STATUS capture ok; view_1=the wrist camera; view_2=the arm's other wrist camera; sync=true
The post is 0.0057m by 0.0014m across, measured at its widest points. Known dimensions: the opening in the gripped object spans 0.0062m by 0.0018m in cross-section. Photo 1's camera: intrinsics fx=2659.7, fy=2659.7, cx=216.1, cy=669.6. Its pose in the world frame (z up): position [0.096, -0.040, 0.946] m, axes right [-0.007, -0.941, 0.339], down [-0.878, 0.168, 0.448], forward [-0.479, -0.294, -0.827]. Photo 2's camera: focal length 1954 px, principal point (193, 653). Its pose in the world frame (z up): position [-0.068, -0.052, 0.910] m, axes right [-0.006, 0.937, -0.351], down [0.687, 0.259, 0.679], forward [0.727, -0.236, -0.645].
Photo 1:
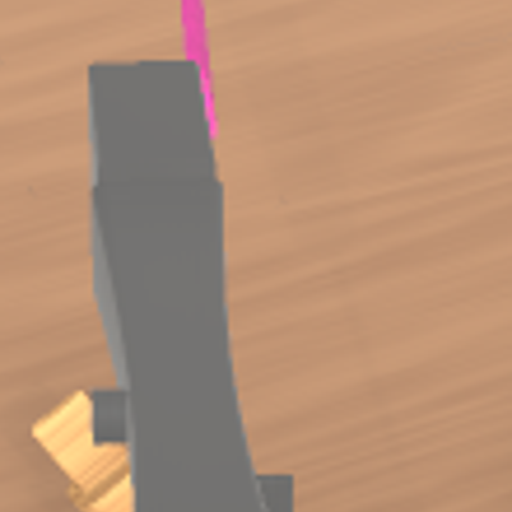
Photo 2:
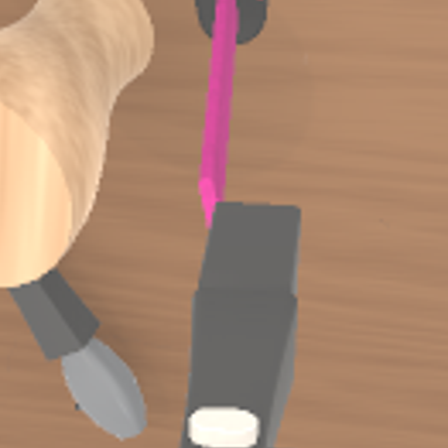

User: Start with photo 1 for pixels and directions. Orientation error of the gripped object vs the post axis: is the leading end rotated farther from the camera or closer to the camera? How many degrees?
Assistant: 7 degrees closer
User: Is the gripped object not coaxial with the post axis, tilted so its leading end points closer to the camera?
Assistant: yes
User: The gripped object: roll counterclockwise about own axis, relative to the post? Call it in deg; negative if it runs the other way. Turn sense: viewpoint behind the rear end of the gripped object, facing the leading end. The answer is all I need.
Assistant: -12
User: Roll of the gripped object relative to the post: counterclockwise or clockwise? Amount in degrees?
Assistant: 12 degrees clockwise
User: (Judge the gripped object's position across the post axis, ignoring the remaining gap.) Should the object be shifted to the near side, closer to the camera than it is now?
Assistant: No
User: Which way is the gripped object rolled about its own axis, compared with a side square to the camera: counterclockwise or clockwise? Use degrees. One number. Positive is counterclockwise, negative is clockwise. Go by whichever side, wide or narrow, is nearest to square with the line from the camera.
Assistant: -6
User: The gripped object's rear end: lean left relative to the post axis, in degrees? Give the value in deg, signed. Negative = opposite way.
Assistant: -2
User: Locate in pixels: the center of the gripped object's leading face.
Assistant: (144, 137)
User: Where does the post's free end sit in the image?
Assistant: (202, 104)
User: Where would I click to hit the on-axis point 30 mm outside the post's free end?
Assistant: (218, 266)
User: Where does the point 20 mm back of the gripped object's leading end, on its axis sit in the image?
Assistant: (162, 279)
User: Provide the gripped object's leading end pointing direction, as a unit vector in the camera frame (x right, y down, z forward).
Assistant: [-0.08, -0.63, 0.78]
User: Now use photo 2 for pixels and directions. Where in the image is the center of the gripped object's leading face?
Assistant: (255, 265)
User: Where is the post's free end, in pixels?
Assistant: (210, 205)
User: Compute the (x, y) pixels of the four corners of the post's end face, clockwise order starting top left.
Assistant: (197, 179), (212, 177), (222, 230), (208, 232)
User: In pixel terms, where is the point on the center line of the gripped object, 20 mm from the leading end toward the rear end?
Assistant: (238, 368)
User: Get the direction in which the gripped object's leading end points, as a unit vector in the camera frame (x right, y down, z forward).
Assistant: [0.09, -0.59, 0.80]
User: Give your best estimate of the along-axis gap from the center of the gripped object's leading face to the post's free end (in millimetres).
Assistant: 8.9
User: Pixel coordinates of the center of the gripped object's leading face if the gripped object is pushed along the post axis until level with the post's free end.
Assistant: (257, 215)
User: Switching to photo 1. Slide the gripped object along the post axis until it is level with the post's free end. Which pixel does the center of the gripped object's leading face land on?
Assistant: (142, 94)
